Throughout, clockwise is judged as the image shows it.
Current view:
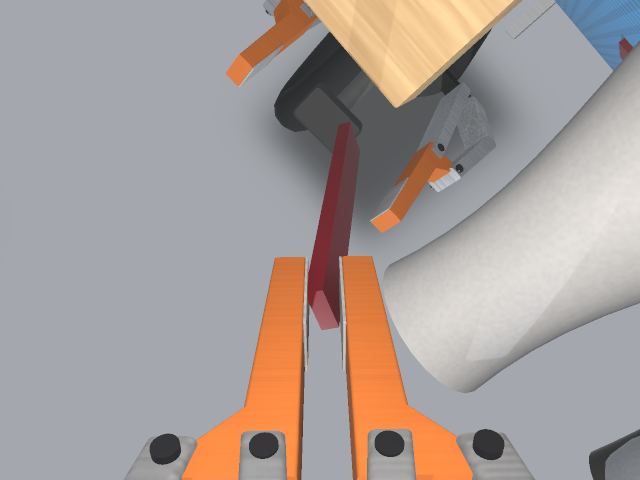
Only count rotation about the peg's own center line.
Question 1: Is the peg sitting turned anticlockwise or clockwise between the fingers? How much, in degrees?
18 degrees anticlockwise
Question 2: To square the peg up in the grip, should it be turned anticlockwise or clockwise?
clockwise
